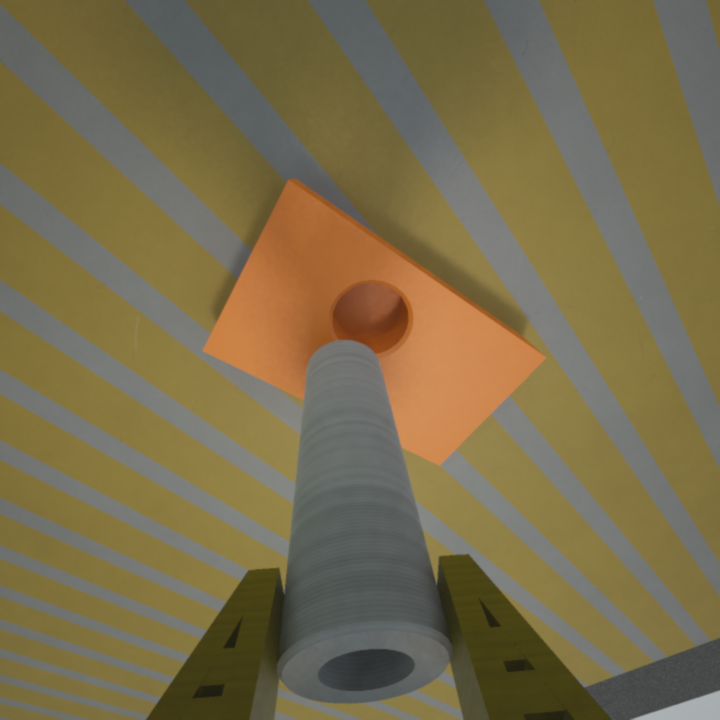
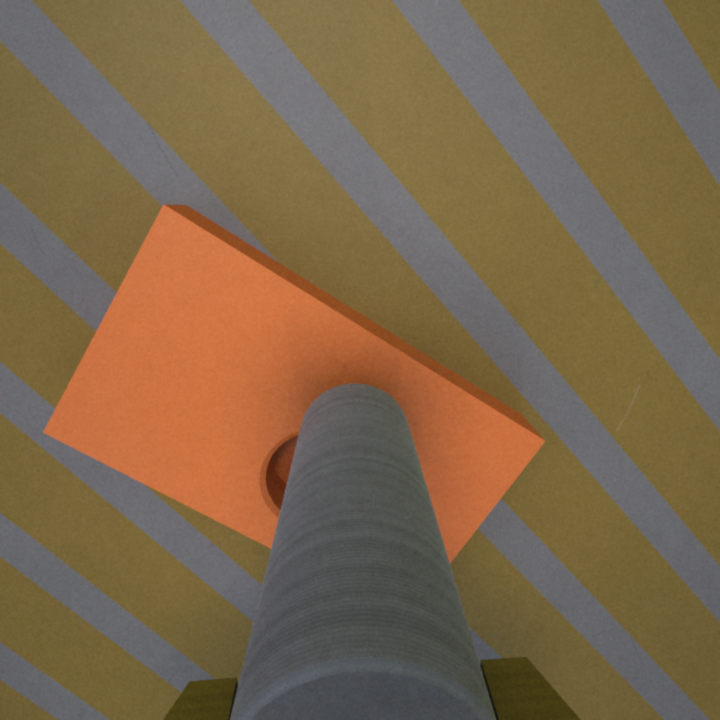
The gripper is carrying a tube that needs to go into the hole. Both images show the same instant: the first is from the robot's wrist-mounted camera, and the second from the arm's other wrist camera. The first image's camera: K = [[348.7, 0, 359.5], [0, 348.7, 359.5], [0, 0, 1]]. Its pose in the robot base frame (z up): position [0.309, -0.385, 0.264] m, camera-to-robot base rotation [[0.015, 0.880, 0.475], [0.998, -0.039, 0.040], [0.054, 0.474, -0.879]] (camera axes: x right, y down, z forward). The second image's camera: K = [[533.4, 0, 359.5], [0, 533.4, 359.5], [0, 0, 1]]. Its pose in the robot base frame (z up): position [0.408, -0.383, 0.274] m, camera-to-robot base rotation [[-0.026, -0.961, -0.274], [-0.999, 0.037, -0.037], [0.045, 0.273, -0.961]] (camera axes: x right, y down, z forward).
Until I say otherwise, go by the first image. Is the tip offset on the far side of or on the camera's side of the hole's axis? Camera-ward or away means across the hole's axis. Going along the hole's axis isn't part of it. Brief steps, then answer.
The first image: tip at [344, 373], hole at [370, 322]
The second image: tip at [354, 435], hole at [317, 481]
Let g be the gap along the axis, d the offset away from the first image's camera, and s the offset to the right in the first image
s ≈ -9.7 mm
In the first image it looks 13.4 mm out along the axis: 0.39 g + 0.92 d + 0.11 s = 13.4
In the second image it looks -9.7 mm out along the axis: 0.48 g - 0.86 d + 0.16 s = -9.7
Solving: g = 6.4 mm, d = 13.0 mm
Final answer: Far side

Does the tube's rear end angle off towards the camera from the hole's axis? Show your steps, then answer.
Tip at [344, 373]
50 mm back along its center line: [355, 520]
If it were straight, that would be at [348, 515]
The difference has a component of 5.9 px away from the camera
At about 3.72 px/mm, that's 5.9 / 3.72 = 1.6 mm
Its rear end leans asin(1.6 / 50) = 2° that way, so its tip points towards the camera
Final answer: No
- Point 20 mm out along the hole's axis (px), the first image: [377, 352]
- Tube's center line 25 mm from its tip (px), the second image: [356, 494]
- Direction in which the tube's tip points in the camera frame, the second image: [-0.02, -0.24, 0.97]
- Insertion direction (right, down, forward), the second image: [-0.05, -0.27, 0.96]
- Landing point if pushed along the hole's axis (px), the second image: [353, 423]
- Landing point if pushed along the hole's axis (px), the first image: [343, 363]

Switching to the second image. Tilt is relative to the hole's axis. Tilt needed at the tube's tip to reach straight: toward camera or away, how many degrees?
Toward, 2°

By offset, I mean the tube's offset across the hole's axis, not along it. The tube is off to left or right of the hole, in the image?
Right
